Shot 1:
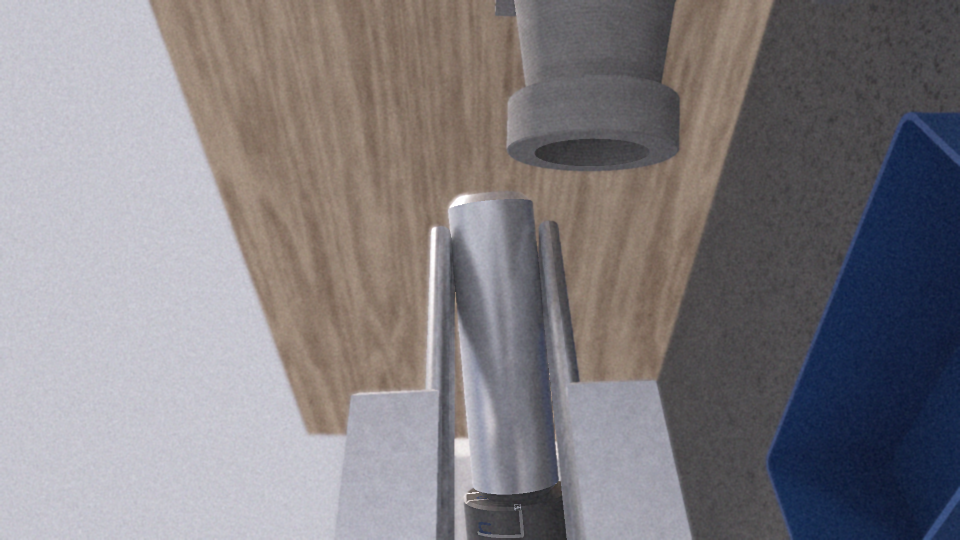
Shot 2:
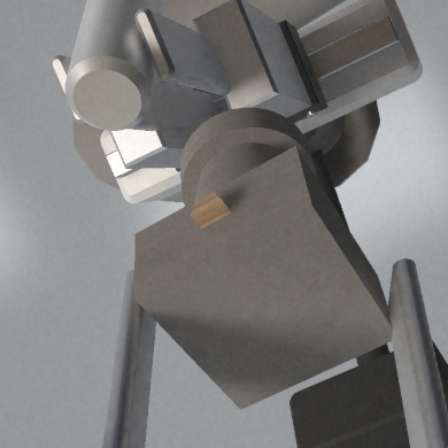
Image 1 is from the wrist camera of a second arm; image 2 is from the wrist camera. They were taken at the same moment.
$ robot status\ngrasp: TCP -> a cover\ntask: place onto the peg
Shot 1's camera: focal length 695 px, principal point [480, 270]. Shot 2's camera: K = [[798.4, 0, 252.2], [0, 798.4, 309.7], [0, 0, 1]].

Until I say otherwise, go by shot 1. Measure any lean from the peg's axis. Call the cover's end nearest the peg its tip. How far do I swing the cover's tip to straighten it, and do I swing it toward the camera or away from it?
3°, away from the camera

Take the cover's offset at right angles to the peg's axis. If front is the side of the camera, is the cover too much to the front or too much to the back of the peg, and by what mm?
Too much to the front, 26.8 mm.

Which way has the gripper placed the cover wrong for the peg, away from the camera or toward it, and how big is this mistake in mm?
Toward the camera, 26.8 mm.

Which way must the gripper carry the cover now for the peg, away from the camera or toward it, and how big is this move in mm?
Away from the camera, 26.8 mm.

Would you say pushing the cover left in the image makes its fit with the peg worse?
No

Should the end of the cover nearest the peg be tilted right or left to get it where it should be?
right

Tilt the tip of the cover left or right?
Right

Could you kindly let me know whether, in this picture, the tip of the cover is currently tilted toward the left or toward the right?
The tip is tilted toward the left.
